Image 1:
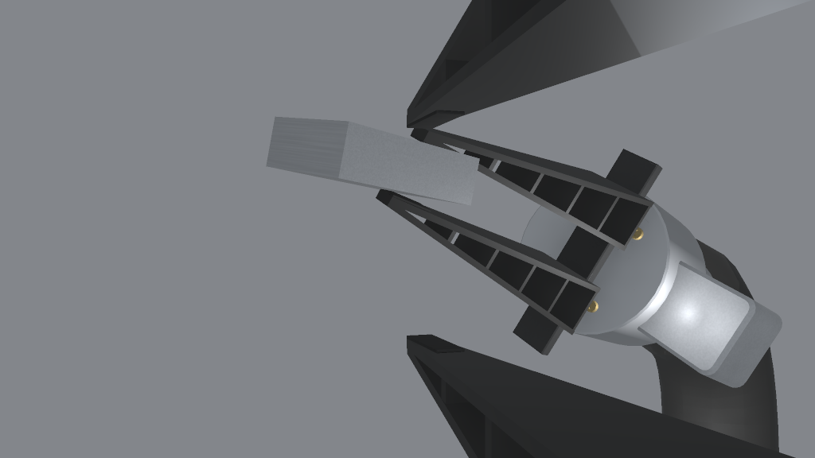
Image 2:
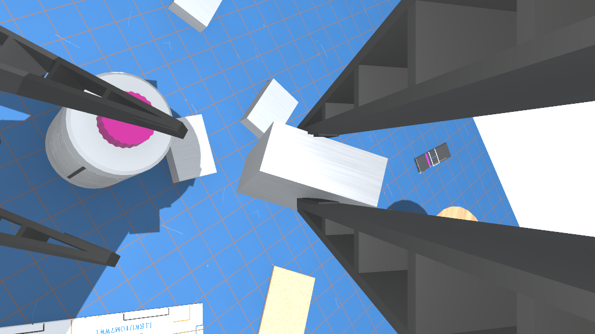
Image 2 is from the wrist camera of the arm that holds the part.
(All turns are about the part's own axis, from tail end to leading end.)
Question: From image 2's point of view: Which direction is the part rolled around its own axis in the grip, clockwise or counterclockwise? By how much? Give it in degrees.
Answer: 17° clockwise
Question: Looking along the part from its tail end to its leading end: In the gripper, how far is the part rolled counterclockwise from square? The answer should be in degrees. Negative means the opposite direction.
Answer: -17
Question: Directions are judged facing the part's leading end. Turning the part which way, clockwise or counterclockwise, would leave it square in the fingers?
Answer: clockwise
